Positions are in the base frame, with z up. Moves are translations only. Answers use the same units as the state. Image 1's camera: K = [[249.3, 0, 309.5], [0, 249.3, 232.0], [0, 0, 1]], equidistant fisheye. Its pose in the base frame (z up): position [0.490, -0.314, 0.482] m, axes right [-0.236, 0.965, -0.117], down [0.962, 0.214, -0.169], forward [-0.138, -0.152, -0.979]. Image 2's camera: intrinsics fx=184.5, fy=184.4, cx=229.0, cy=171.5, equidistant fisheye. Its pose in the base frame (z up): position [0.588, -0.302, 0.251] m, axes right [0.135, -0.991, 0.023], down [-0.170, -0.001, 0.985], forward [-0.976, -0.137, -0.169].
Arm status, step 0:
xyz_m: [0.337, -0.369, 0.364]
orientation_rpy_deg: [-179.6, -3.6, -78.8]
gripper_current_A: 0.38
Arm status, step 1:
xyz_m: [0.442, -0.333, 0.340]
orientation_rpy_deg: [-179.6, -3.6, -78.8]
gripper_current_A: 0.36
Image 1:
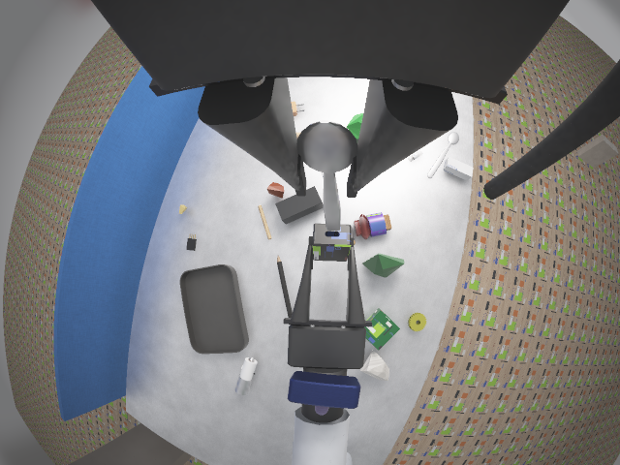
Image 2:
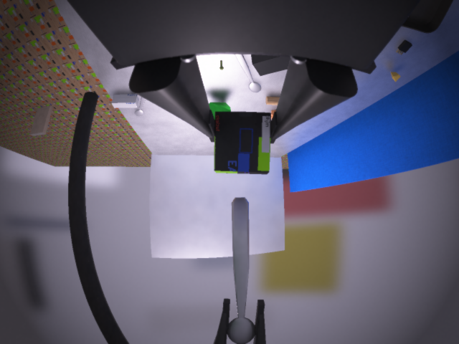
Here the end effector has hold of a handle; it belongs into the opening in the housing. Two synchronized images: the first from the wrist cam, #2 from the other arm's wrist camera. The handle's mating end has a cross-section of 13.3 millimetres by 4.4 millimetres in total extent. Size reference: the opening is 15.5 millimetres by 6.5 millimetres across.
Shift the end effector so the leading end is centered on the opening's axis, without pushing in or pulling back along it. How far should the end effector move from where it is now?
[-0.004, -0.001, -0.001]
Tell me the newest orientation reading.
[-179.6, -3.6, -78.8]
